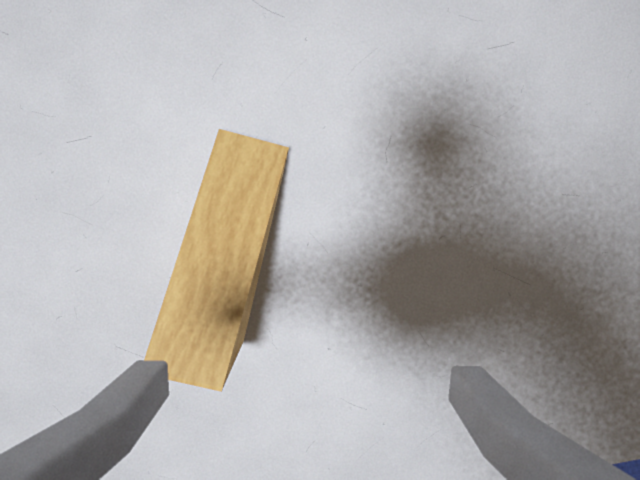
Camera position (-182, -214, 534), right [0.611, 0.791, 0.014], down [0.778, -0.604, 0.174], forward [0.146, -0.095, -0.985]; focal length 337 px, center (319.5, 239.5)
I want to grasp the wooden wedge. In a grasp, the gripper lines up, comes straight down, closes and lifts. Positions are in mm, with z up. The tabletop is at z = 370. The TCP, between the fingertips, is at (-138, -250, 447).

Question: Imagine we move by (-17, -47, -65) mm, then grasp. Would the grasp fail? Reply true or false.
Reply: false

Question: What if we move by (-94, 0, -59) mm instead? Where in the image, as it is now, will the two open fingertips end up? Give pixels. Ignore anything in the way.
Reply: (75, 134) and (269, 140)

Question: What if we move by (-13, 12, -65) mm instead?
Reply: (229, 263) and (401, 267)
